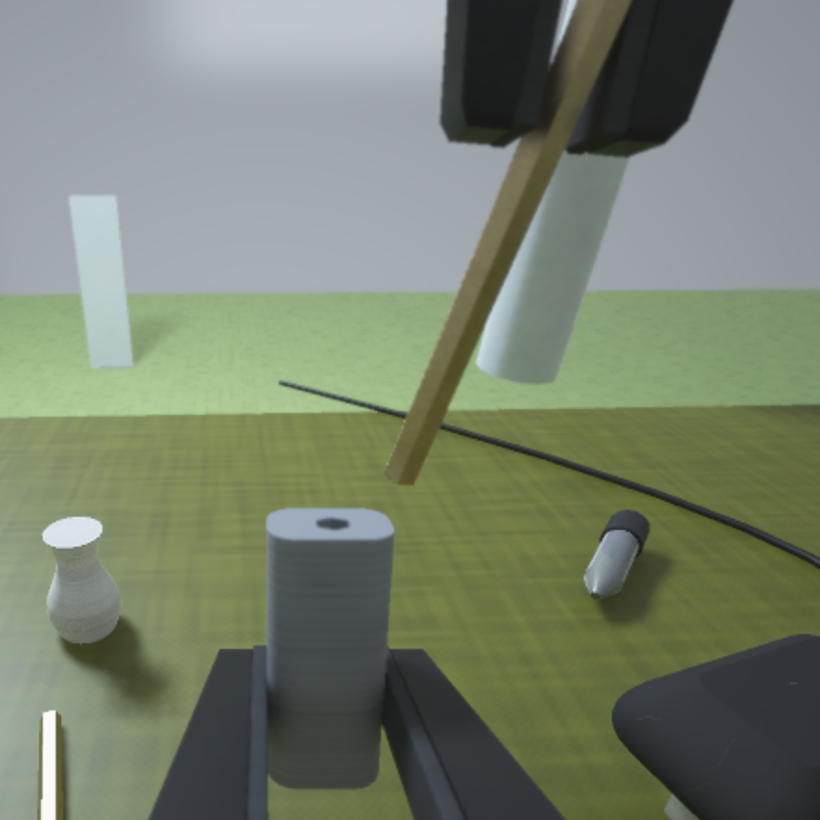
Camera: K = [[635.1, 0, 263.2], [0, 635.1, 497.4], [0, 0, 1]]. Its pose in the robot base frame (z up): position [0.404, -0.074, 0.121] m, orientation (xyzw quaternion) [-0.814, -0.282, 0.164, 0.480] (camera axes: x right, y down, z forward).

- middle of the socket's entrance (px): (333, 523)
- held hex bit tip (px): (398, 477)
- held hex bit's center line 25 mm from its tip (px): (473, 302)
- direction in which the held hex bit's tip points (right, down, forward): [-0.23, 0.79, 0.57]
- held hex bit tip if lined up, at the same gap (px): (334, 477)
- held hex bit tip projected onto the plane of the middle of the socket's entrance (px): (395, 523)
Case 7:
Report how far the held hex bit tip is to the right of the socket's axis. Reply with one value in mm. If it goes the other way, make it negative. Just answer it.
+8.7
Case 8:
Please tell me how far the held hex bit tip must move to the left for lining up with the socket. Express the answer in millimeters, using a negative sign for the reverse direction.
+8.7
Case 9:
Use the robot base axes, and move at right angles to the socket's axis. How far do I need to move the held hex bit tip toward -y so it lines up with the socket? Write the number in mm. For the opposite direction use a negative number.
+5.7
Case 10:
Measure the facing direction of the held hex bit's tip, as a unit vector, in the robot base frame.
[-0.25, -0.05, -0.97]
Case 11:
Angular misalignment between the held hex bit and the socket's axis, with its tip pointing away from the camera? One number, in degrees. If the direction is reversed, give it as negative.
+15.9
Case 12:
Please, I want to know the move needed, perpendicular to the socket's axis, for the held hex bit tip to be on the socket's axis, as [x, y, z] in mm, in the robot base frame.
[-6.8, -5.7, 0.0]
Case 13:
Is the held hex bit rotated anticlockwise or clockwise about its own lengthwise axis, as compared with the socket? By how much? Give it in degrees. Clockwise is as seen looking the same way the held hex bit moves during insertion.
16.5° clockwise
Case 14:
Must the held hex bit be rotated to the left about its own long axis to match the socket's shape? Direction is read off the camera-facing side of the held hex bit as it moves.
no
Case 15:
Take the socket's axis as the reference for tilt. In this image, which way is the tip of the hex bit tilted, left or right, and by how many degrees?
Left, 15.8 degrees
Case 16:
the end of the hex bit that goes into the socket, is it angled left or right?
left
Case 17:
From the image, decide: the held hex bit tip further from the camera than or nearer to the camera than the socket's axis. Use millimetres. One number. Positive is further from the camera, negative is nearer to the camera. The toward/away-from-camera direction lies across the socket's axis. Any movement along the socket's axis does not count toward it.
+1.7
